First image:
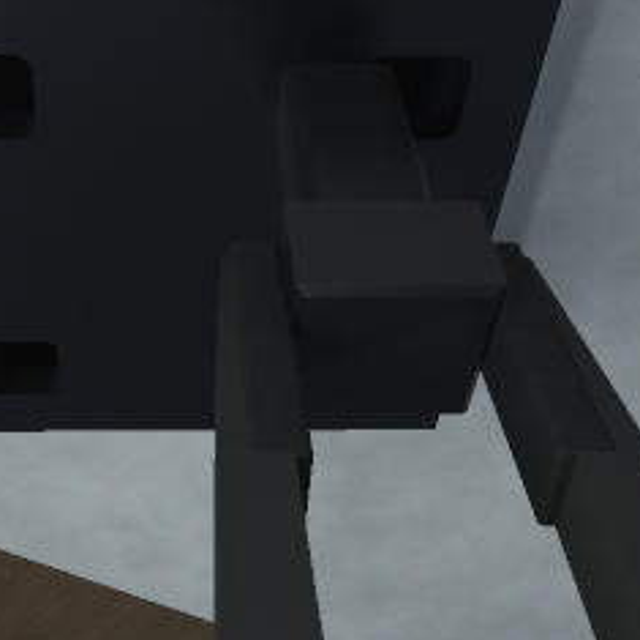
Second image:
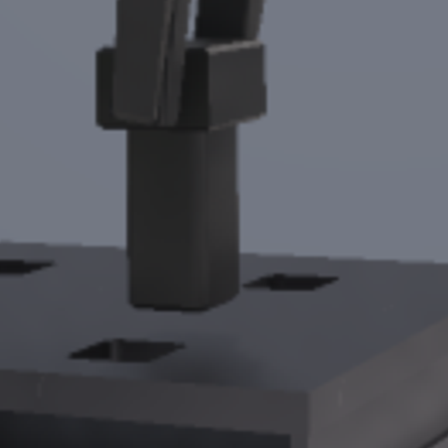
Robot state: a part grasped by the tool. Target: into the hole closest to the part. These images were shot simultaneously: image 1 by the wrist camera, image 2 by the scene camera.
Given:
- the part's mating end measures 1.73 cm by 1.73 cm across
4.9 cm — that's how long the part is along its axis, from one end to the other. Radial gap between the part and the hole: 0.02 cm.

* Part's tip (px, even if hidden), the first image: (332, 101)
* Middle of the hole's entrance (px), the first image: (412, 99)
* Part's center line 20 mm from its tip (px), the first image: (351, 190)
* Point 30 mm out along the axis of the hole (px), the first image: (455, 231)
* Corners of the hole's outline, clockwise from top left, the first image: (366, 56), (476, 56), (456, 140), (353, 139)
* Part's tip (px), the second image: (184, 303)
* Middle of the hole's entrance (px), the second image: (126, 350)
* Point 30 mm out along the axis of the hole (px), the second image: (125, 184)
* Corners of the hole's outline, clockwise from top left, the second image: (60, 357), (109, 338), (191, 344), (145, 364)
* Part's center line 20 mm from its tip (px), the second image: (183, 196)
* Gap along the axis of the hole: 6.0 mm
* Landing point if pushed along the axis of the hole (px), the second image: (184, 336)
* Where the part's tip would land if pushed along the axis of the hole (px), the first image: (327, 78)
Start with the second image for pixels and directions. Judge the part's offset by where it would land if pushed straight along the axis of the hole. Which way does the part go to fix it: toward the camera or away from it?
Toward the camera, 10.9 mm.
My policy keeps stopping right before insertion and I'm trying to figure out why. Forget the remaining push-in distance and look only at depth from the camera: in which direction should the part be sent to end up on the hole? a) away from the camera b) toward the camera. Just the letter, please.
b
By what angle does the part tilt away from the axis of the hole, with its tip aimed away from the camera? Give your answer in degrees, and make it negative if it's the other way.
0.0
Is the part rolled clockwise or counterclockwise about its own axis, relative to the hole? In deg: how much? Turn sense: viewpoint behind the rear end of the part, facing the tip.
0.0 degrees
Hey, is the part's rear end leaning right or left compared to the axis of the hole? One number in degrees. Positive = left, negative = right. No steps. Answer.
0.0
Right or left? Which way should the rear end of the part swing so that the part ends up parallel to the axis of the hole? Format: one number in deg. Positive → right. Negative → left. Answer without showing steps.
0.0
